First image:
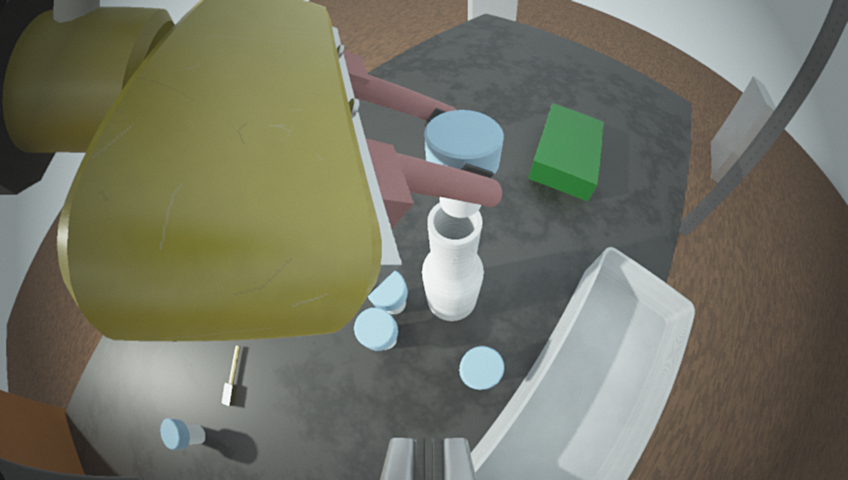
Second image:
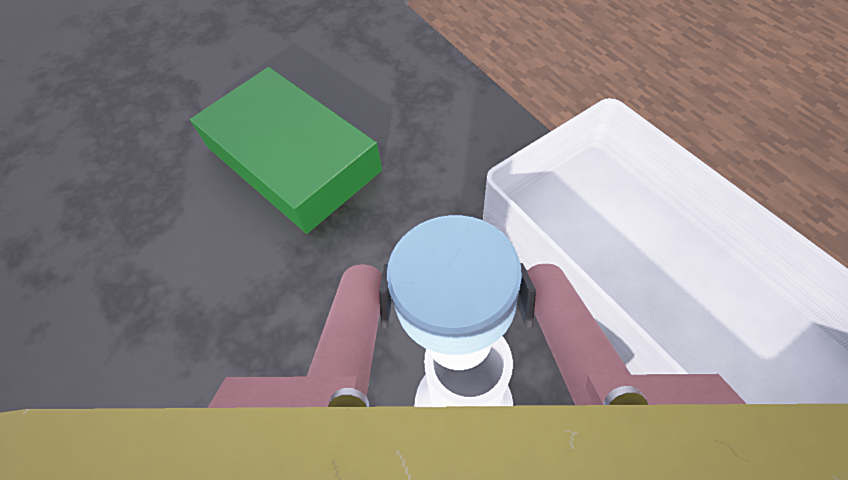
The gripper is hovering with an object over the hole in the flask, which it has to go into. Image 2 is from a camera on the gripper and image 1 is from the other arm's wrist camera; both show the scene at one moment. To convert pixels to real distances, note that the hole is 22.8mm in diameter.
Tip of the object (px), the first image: [460, 200]
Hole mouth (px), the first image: [454, 220]
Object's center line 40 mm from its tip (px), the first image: [463, 137]
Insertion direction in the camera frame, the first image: [0.06, 0.48, 0.88]
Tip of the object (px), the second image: [458, 336]
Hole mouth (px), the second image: [468, 361]
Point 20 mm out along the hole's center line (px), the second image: [470, 340]
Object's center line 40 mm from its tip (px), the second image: [453, 275]
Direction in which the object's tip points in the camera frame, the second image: [0.10, 0.52, 0.85]
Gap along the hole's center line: 12 mm
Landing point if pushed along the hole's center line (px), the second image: [458, 348]
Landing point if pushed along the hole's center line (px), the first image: [460, 214]
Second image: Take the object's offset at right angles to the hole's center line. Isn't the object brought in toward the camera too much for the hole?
No
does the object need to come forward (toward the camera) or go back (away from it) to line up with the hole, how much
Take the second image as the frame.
forward, 4 mm
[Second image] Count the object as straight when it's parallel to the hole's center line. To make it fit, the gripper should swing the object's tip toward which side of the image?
Left
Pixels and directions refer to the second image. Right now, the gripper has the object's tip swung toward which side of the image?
Right
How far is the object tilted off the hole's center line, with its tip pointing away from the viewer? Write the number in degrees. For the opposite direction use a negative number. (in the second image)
-1
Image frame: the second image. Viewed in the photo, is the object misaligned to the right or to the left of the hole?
Left
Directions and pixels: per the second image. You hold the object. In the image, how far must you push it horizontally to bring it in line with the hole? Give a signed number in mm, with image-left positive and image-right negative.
-3 mm
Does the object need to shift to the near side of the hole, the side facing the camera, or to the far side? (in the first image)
near
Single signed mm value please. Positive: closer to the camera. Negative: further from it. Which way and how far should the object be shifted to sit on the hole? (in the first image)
4
